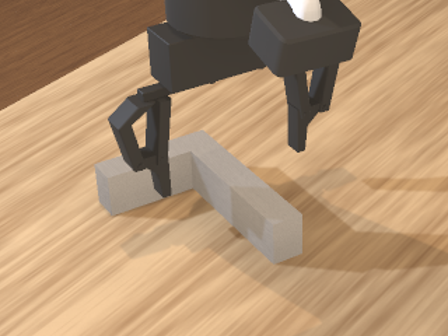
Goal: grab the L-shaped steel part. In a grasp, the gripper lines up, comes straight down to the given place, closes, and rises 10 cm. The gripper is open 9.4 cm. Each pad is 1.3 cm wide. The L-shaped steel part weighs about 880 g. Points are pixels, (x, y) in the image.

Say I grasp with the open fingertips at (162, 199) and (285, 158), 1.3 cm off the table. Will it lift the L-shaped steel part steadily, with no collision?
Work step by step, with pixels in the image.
Way in: clear.
The fingers overlap it by 1.6 cm from their tips.
Width at the pads: 2.0 cm
Once gripped, the pads press on it head-on.
Weight: about 880 g
Center of mass: (205, 187), 1.4 cm horizontally from the middle of where it's gripped
The pads can hold that.
Answer: Yes.
